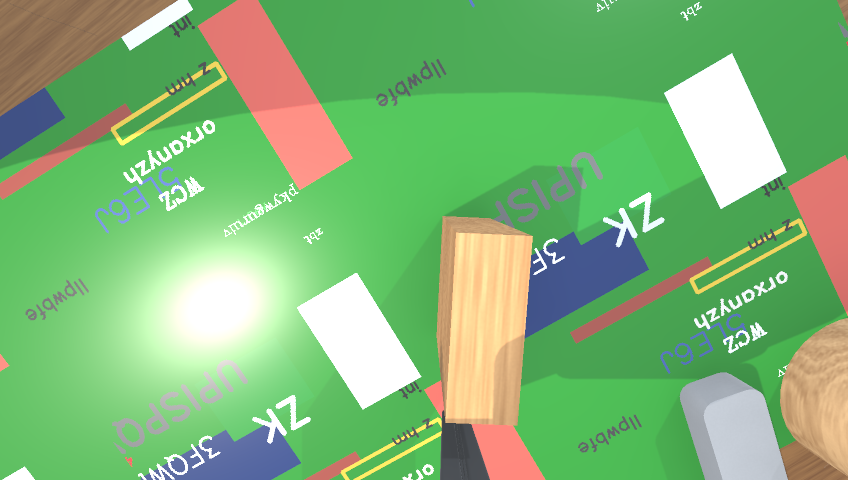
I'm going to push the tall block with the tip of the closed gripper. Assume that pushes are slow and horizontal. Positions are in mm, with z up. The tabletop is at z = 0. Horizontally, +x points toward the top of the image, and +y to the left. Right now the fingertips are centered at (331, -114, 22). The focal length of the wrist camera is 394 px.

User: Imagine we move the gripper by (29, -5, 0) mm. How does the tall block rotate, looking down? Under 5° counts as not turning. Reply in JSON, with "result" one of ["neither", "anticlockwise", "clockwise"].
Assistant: {"result": "neither"}

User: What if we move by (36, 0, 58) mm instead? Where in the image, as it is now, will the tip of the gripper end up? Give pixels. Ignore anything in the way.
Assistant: (477, 430)
